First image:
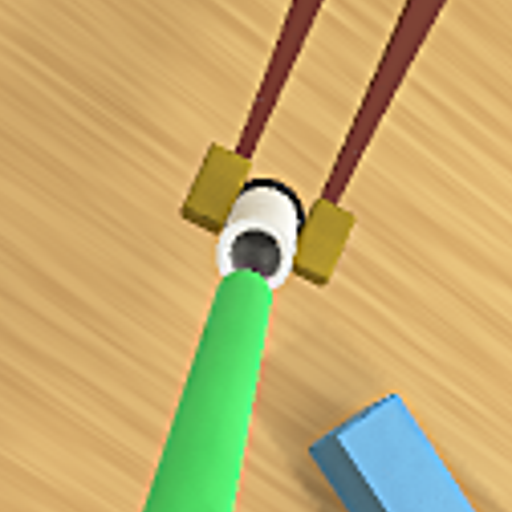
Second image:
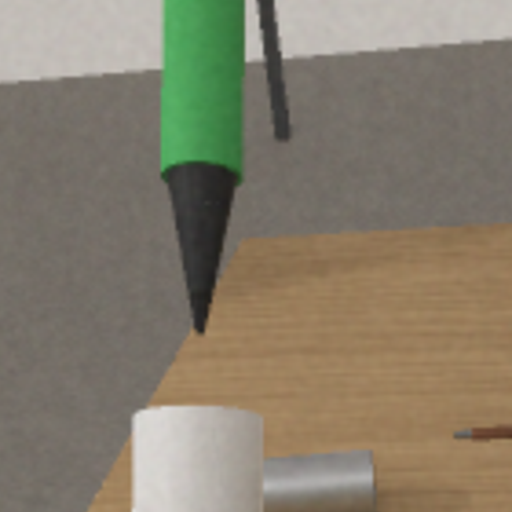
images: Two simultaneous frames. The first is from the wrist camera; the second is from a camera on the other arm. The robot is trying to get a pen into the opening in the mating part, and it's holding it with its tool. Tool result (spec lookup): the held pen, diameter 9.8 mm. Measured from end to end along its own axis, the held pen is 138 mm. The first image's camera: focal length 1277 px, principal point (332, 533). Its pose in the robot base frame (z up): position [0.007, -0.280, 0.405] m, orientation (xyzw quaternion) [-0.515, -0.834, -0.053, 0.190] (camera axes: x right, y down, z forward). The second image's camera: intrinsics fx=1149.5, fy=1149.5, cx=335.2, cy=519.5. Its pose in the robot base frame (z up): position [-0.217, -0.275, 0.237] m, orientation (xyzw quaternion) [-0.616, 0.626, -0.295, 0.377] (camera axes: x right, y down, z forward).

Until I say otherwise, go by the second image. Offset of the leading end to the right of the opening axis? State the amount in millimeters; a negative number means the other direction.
0.0
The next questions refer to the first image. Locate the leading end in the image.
(251, 269)
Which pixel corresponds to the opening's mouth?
(254, 256)
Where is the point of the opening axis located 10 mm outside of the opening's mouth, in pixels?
(251, 269)
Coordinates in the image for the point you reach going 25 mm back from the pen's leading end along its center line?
(241, 306)
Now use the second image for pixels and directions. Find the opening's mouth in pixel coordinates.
(199, 417)
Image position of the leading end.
(200, 334)
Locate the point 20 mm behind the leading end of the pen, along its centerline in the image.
(202, 169)
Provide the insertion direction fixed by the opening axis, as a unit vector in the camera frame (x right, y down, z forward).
[0.00, 1.00, -0.10]
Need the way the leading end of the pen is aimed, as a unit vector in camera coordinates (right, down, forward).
[0.00, 1.00, -0.10]
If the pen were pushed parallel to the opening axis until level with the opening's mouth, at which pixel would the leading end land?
(199, 417)
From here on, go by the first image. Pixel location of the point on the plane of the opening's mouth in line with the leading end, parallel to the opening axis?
(254, 256)
